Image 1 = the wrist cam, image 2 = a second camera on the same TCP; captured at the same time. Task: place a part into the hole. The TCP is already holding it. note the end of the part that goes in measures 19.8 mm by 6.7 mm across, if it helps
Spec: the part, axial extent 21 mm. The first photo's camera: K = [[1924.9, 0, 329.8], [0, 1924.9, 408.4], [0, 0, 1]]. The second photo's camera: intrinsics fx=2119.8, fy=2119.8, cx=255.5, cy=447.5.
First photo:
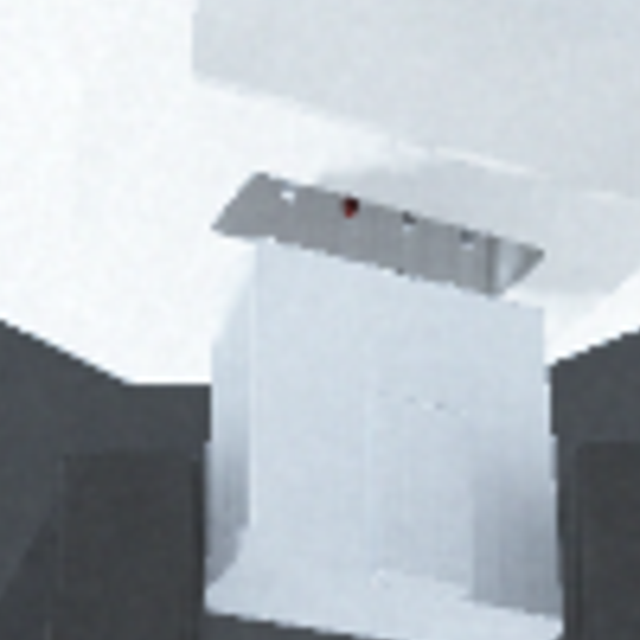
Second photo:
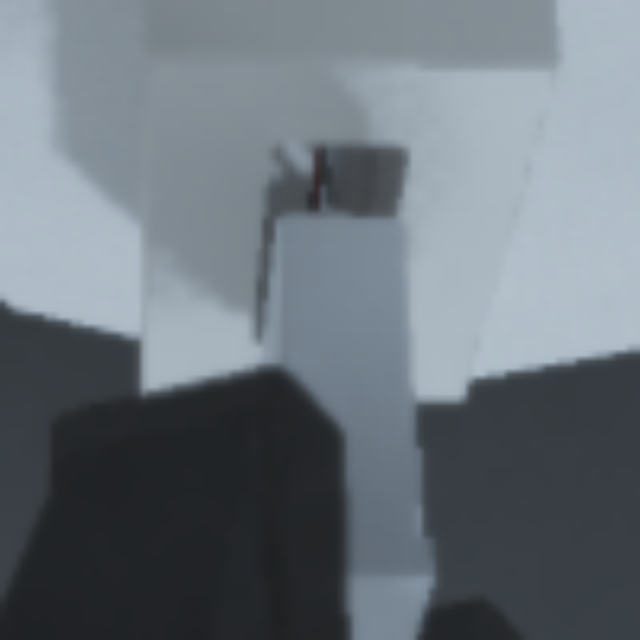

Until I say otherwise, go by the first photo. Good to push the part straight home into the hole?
Yes. It's lined up and straight, so push it straight in.
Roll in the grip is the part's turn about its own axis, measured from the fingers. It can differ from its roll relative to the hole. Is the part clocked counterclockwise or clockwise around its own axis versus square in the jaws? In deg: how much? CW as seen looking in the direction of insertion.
clockwise, 28°
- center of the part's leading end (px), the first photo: (380, 297)
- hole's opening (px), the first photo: (380, 241)
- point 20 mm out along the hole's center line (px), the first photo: (383, 535)
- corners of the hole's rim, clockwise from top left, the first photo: (253, 170), (551, 251), (493, 305), (206, 231)
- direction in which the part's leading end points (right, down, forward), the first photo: [0.00, -0.89, 0.46]
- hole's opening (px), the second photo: (325, 252)
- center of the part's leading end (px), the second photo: (325, 315)
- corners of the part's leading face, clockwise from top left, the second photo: (276, 210), (406, 213), (367, 405), (255, 403)
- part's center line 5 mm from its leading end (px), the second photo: (327, 393)
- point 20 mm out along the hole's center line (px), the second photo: (336, 576)
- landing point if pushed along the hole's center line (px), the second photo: (323, 252)
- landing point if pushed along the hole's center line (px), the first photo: (380, 240)
